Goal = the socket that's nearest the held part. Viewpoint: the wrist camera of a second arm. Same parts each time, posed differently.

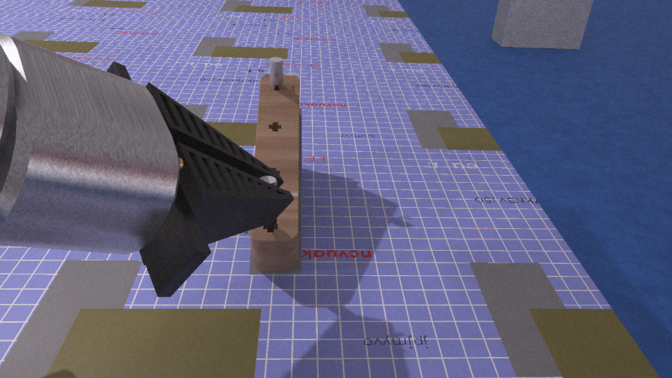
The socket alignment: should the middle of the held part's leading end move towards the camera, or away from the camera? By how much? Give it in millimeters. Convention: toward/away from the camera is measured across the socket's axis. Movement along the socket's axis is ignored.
0 mm

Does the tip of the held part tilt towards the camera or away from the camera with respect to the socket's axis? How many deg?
0.1 degrees towards

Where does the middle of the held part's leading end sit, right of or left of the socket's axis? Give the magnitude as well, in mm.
0 mm

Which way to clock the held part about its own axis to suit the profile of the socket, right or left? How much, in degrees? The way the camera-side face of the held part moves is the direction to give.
0.0 degrees
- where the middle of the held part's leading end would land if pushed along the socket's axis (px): (270, 226)

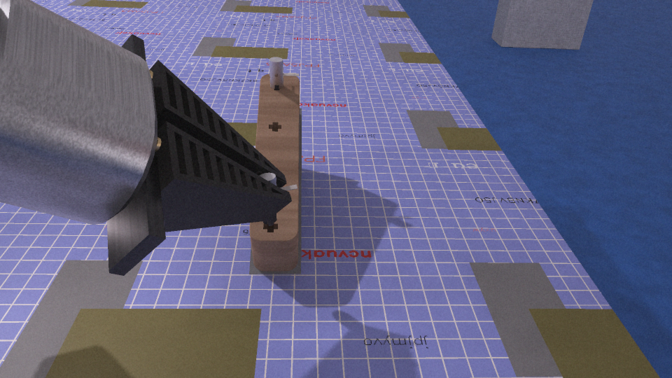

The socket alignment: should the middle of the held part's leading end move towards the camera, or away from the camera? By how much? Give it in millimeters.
3 mm away

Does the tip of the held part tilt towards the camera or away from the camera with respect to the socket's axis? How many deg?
0.0 degrees

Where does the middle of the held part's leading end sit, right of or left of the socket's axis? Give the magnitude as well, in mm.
0 mm

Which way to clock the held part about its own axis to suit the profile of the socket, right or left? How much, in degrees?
14.5 degrees left
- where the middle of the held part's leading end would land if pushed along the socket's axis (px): (270, 231)

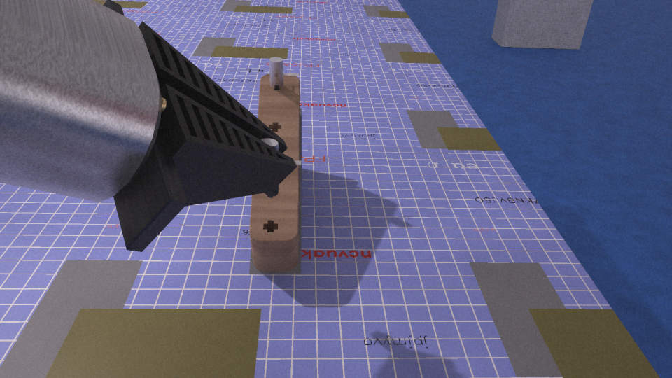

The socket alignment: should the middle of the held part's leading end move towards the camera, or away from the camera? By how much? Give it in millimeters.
0 mm

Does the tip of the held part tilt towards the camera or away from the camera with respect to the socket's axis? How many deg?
0.0 degrees

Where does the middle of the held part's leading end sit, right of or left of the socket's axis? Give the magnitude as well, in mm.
1 mm right

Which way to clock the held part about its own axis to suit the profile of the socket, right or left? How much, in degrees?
6.1 degrees right
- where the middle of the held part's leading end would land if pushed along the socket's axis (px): (273, 225)

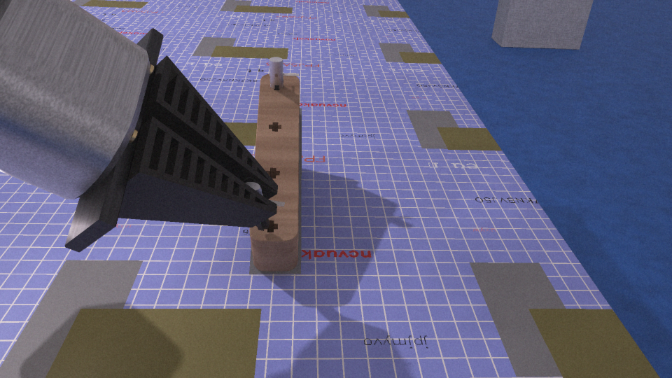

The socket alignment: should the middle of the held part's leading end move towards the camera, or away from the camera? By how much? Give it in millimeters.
2 mm away

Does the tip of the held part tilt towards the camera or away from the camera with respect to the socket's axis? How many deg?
1.8 degrees away

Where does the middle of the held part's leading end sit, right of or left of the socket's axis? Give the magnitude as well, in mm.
4 mm left

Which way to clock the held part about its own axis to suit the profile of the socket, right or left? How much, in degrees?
13.4 degrees right
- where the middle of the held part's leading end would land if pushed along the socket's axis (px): (263, 230)

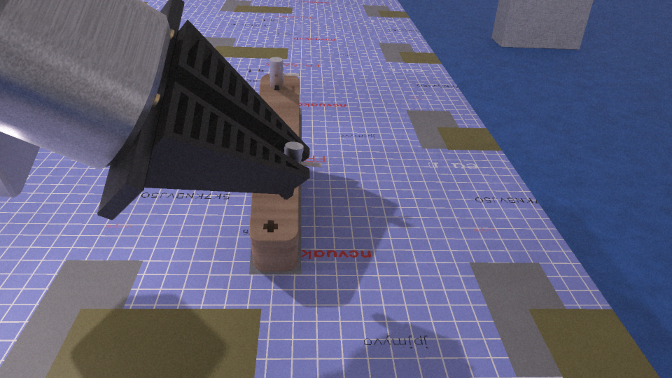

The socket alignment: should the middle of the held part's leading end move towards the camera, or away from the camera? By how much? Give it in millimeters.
5 mm towards

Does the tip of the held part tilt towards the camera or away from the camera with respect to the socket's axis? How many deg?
1.2 degrees towards

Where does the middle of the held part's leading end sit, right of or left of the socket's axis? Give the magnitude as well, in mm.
8 mm right

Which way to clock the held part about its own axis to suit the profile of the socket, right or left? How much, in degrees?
0.3 degrees right
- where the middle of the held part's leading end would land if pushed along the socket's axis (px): (286, 217)

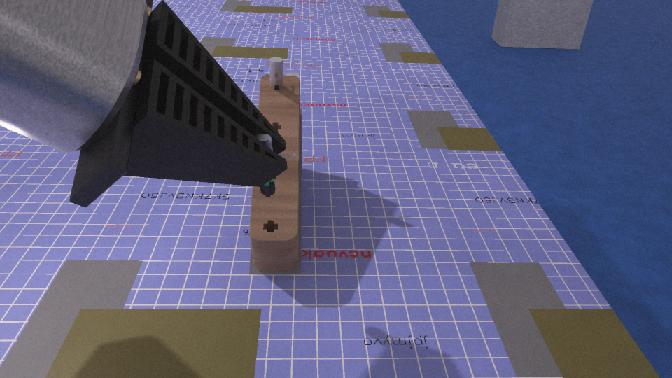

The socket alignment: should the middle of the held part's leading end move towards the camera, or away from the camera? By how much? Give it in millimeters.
2 mm towards

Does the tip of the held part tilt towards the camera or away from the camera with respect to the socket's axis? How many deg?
4.8 degrees towards

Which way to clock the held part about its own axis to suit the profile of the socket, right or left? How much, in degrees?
0.4 degrees left
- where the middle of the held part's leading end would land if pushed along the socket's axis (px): (270, 223)

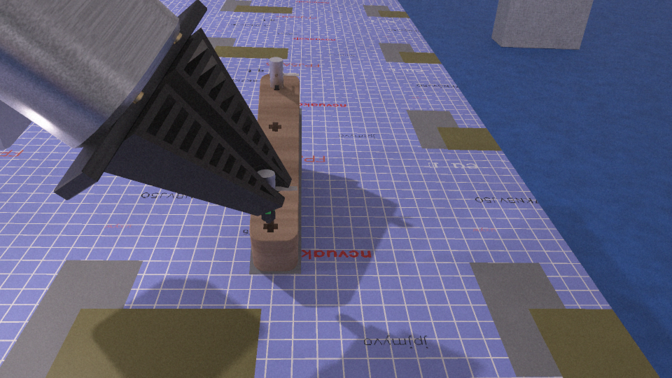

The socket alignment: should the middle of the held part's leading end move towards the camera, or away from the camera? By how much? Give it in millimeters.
3 mm away

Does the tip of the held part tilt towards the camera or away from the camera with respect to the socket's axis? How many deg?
0.0 degrees

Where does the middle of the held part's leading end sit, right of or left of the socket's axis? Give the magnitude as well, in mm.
1 mm left

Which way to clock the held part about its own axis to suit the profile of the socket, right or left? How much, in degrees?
2.8 degrees left
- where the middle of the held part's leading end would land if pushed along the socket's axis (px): (269, 231)
